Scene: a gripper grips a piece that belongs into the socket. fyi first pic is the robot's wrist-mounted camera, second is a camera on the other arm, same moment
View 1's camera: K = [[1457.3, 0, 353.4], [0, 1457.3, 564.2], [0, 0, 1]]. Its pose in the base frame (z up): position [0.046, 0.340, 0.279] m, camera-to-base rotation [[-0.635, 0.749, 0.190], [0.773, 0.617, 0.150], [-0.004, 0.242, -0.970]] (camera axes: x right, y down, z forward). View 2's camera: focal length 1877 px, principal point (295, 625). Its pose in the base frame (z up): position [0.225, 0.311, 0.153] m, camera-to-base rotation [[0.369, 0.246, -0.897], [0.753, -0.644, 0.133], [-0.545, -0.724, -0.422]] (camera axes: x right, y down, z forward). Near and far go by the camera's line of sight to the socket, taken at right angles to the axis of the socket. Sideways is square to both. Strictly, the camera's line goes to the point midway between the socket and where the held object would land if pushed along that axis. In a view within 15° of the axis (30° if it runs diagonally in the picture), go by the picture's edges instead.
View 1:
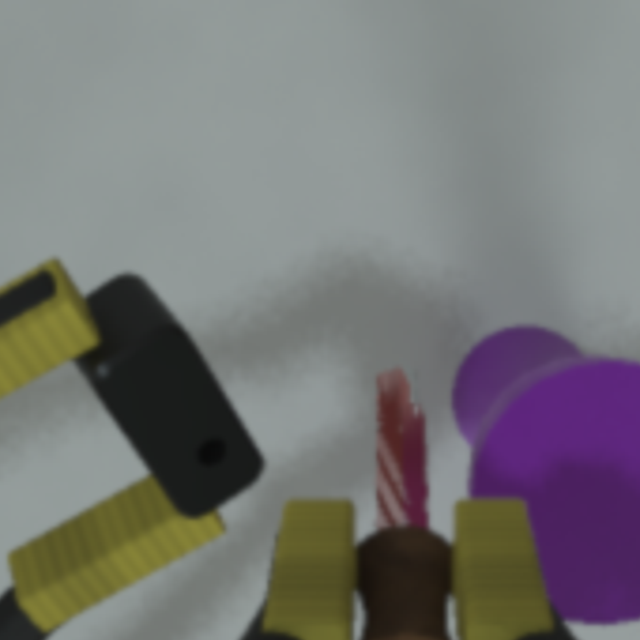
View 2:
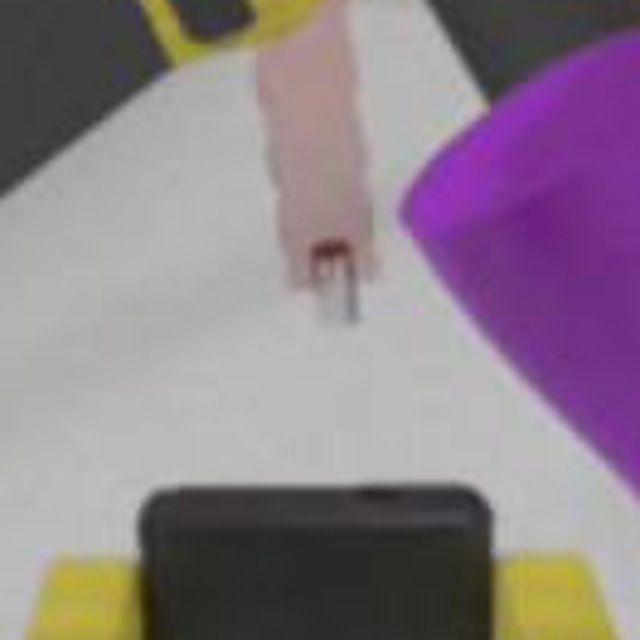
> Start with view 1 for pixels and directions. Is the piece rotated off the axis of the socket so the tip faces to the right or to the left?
right
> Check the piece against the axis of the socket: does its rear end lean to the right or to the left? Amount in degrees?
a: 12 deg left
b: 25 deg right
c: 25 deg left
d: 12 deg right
c
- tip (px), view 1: (401, 376)
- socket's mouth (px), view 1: (211, 452)
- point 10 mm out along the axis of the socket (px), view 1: (241, 491)
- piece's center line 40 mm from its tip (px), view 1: (404, 592)
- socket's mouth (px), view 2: (379, 494)
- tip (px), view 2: (339, 319)
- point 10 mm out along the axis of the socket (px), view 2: (379, 376)
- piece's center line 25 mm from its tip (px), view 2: (305, 75)
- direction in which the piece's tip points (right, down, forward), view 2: [0.13, 0.74, 0.66]
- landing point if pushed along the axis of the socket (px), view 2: (340, 443)
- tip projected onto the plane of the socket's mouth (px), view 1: (359, 334)
